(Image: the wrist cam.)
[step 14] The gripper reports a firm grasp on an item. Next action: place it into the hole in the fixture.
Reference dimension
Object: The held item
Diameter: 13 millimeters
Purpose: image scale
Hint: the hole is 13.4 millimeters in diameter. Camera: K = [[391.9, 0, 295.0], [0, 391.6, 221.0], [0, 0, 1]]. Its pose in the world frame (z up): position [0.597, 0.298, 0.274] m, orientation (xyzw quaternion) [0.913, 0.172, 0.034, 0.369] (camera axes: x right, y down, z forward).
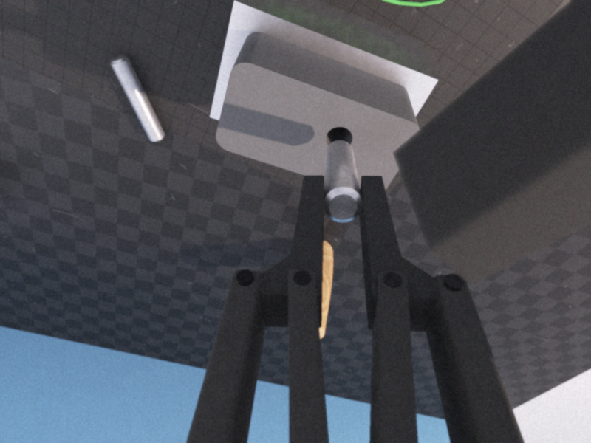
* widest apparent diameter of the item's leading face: 19 px
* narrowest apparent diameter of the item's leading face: 19 px
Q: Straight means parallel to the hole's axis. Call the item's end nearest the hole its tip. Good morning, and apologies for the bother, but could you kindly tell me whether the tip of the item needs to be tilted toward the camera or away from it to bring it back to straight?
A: Toward
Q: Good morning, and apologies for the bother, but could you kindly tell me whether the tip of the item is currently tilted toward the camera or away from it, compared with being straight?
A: Away
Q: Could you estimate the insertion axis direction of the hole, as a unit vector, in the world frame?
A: [0.00, 0.00, -1.00]
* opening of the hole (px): [339, 138]
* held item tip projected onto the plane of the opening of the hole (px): [338, 138]
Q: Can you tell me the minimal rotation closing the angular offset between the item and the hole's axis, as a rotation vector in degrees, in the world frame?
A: [16, 7, 0]
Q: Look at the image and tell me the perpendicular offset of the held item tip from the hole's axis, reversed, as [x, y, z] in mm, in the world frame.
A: [0.1, 0.1, 0.0]
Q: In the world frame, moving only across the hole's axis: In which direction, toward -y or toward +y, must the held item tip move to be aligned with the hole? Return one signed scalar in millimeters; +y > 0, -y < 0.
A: 0.1
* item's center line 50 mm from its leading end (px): [341, 190]
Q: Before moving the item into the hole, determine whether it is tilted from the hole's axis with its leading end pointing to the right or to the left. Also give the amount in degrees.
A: left, 1°
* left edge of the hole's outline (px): [325, 139]
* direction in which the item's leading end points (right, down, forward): [0.08, -0.43, 0.90]
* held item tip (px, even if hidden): [339, 152]
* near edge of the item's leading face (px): [339, 143]
